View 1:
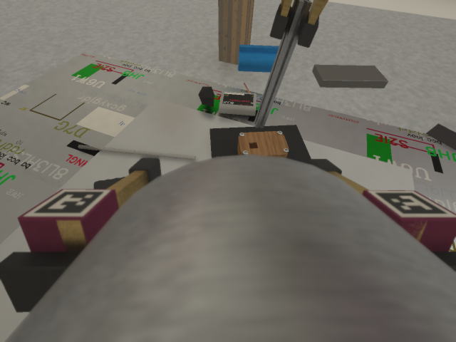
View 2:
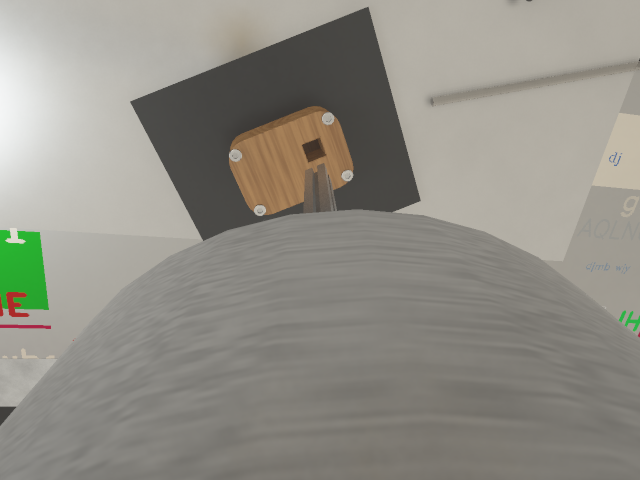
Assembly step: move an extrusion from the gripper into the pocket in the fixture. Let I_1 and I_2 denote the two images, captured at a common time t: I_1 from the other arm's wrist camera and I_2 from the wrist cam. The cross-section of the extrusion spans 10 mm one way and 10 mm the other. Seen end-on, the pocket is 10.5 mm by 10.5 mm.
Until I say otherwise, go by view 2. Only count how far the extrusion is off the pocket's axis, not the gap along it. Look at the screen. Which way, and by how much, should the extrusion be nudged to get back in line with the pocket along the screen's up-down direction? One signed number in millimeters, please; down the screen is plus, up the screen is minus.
-6.2 mm
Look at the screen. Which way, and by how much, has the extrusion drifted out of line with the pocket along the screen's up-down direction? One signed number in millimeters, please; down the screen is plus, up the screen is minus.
+6.2 mm
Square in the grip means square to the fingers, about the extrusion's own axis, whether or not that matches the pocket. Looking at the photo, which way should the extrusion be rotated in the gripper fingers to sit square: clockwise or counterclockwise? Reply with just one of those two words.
clockwise
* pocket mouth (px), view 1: (253, 145)
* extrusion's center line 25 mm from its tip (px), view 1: (264, 109)
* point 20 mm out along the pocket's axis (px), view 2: (320, 158)
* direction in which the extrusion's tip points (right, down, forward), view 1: [-0.15, 0.56, 0.81]
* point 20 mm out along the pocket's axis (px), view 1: (255, 133)
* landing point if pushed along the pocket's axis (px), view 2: (310, 161)
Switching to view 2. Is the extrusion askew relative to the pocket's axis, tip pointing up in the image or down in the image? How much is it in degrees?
2° down
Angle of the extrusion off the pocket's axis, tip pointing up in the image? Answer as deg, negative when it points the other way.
-2
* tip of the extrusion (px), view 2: (318, 175)
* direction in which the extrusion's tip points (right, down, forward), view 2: [-0.01, -0.36, 0.93]
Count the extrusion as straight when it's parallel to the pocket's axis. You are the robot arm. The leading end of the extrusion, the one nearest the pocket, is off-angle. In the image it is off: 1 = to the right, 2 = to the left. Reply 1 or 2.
1
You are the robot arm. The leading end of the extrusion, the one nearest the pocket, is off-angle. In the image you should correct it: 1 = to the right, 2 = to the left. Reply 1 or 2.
2
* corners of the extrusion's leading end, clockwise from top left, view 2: (305, 170), (324, 162), (331, 181), (312, 188)
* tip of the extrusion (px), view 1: (258, 125)
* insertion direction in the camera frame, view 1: [-0.03, 0.62, 0.78]
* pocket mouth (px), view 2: (314, 150)
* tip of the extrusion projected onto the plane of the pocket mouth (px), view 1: (255, 142)
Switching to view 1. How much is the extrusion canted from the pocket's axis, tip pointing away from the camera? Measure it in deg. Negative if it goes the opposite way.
3
